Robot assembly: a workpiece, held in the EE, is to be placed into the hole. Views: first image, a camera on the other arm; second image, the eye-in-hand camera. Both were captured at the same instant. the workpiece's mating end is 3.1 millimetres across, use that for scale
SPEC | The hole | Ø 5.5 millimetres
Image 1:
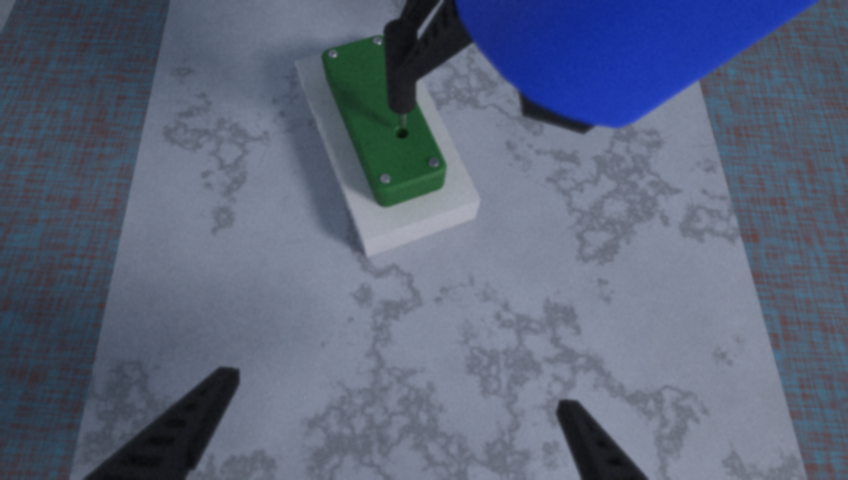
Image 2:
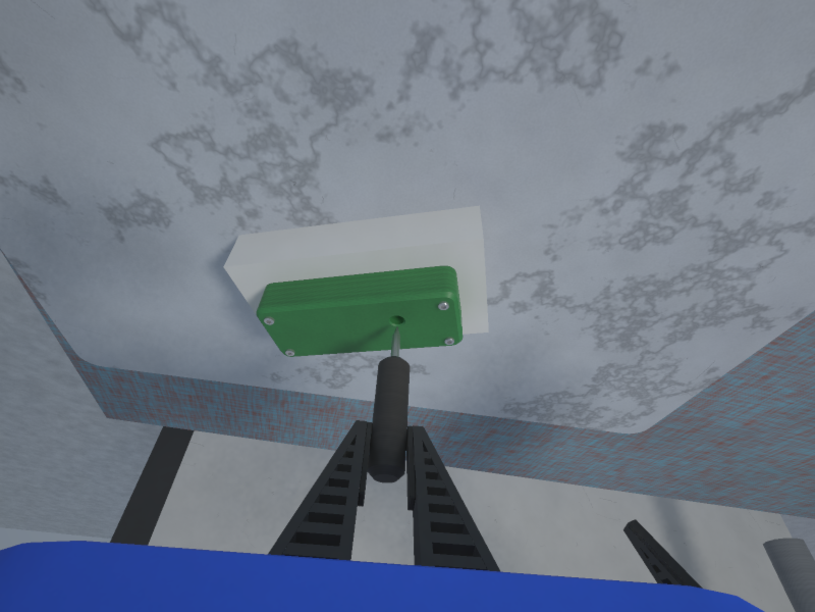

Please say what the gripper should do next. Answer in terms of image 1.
It's lined up and straight, so slide it straight in.
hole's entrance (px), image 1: x=401, y=132
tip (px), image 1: x=402, y=128
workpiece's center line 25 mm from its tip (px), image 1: x=401, y=91
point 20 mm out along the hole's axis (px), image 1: x=400, y=103
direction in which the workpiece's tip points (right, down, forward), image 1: [-0.03, 0.37, 0.93]
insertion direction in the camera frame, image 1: [-0.03, 0.37, 0.93]
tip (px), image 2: x=397, y=326
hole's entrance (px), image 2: x=397, y=321
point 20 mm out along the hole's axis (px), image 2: x=393, y=364
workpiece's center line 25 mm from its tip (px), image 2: x=392, y=383
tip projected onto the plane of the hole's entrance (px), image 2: x=397, y=320
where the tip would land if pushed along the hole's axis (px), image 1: x=402, y=132
